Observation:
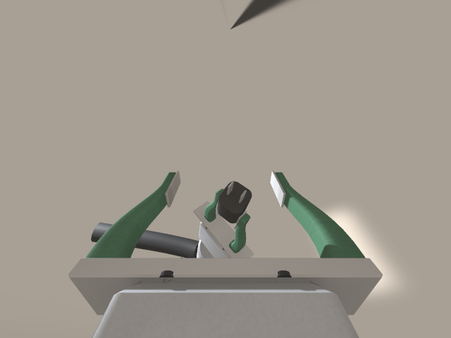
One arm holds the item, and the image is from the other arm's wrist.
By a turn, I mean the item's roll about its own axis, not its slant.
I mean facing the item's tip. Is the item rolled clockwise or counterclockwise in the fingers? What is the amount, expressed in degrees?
12° counterclockwise
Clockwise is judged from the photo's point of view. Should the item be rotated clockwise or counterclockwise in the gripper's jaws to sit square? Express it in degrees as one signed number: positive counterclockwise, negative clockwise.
-12
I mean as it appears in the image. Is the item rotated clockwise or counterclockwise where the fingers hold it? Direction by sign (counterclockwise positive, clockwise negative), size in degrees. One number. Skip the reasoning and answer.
12
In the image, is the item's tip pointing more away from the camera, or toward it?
toward
